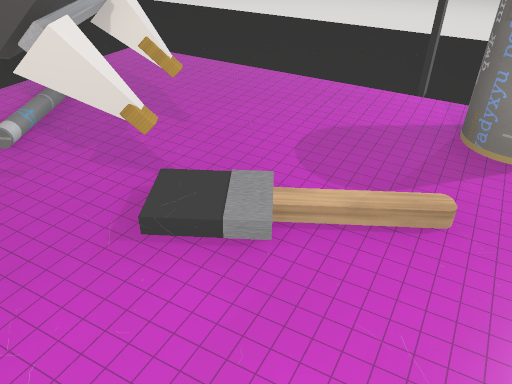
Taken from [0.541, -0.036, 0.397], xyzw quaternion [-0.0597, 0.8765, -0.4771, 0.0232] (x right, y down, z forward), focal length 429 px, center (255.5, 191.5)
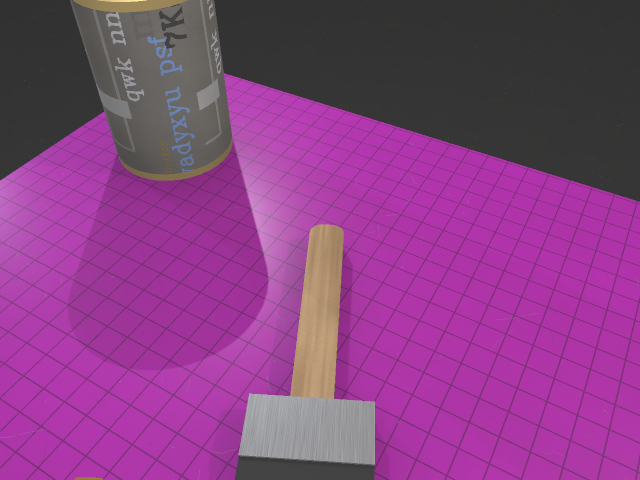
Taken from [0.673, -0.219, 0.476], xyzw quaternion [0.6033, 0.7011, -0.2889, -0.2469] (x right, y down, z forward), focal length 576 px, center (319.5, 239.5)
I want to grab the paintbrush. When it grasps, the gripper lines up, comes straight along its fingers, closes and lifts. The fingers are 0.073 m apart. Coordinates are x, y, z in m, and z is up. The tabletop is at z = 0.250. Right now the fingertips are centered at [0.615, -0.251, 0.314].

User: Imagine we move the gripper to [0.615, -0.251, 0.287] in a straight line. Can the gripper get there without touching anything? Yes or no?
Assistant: Yes
